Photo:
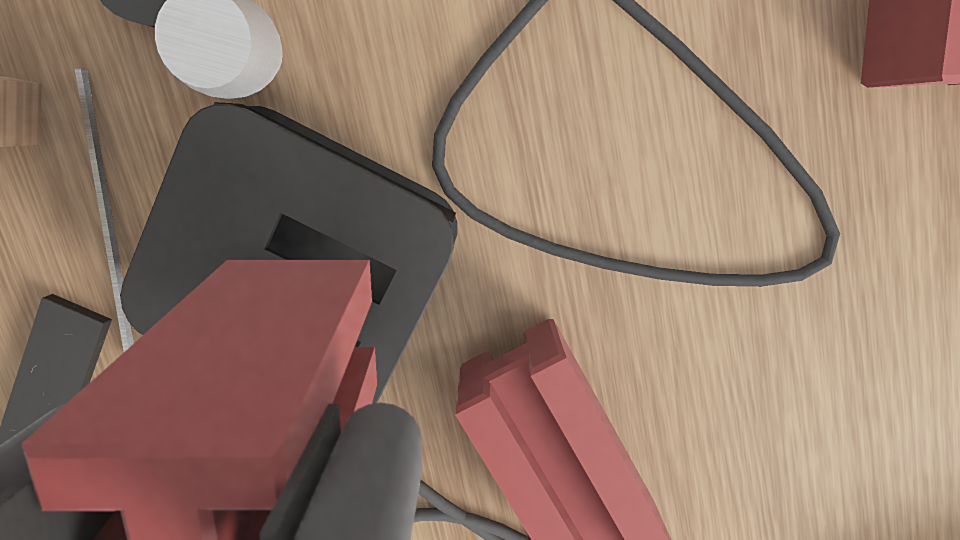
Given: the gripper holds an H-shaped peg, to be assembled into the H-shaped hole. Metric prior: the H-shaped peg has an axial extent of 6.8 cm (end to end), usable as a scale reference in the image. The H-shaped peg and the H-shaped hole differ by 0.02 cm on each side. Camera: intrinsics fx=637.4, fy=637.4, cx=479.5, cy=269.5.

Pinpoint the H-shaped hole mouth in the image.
(313, 296)

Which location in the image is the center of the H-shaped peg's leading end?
(306, 322)

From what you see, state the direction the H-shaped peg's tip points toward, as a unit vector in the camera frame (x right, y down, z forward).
[-0.01, -0.34, 0.94]

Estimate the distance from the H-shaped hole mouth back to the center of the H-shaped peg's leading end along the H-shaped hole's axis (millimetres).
14.9 mm

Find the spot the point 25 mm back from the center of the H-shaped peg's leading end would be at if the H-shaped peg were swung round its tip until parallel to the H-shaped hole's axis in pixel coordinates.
(269, 363)

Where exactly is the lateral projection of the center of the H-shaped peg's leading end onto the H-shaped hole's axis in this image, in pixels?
(295, 314)

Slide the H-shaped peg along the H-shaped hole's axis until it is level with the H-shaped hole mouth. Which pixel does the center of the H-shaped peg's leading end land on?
(322, 303)

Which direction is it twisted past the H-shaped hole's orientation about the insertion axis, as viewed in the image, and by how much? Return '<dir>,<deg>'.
counterclockwise,27

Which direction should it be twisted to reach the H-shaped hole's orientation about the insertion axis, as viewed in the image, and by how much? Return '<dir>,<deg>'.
clockwise,27

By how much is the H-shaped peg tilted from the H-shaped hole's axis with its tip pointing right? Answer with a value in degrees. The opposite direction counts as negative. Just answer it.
-1

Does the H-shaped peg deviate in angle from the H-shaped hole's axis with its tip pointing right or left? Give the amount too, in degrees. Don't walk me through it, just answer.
left, 1°

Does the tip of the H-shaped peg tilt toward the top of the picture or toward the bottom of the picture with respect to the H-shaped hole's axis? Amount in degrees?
up, 7°

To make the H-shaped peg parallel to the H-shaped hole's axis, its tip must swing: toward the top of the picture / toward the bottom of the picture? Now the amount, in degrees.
down, 7°

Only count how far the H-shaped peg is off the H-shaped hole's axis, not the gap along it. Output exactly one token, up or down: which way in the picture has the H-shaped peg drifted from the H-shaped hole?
down

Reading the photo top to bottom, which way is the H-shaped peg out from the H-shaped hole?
Toward the bottom

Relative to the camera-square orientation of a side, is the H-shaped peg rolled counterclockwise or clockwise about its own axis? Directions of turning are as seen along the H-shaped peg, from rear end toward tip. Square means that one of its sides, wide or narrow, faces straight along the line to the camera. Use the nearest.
counterclockwise
